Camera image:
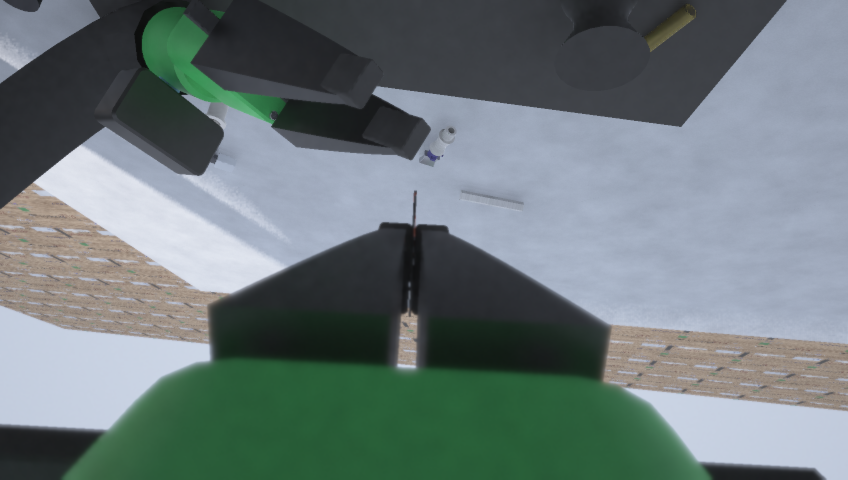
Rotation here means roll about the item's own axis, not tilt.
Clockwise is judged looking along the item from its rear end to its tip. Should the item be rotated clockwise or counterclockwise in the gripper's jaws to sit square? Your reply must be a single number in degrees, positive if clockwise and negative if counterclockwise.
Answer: 1
